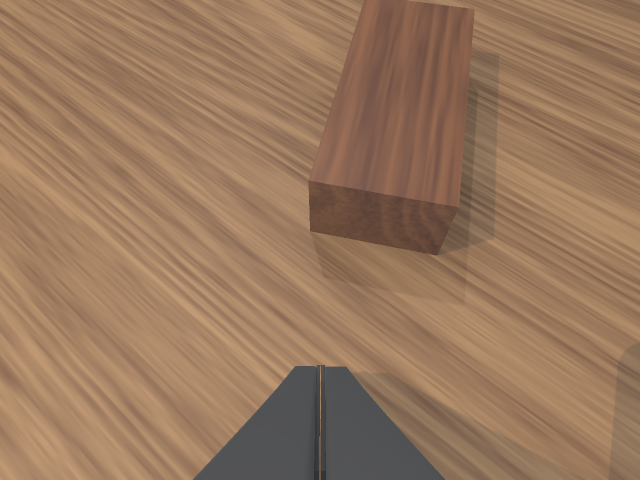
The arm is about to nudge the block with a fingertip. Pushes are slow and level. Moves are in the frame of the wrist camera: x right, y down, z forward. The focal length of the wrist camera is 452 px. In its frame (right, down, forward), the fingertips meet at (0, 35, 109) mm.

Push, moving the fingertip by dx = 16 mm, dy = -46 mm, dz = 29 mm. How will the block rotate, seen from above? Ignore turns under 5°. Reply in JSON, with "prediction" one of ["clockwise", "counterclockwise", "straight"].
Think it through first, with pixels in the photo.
The push goes from (320, 383) to (372, 203).
In the photo, it goes mostly up.
The center of mass is at (398, 112).
The push's line passes through the center of mass.
Pushing up, through the center of mass, slides it with almost no turn.
Answer: {"prediction": "straight"}
